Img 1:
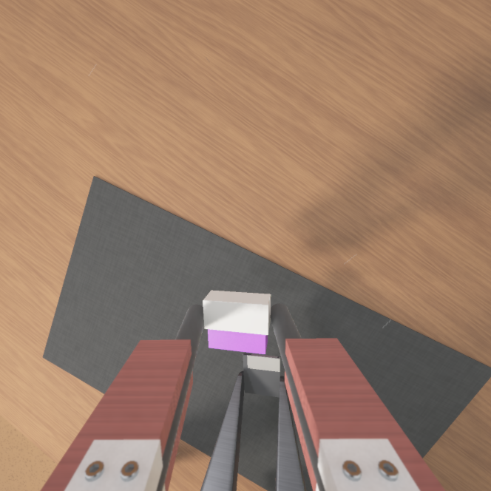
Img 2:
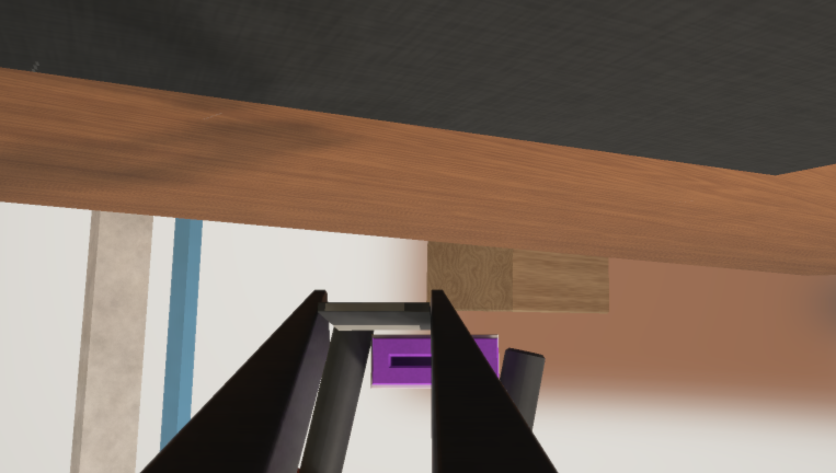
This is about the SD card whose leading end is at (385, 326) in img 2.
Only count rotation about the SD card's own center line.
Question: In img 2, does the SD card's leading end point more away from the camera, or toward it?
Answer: away
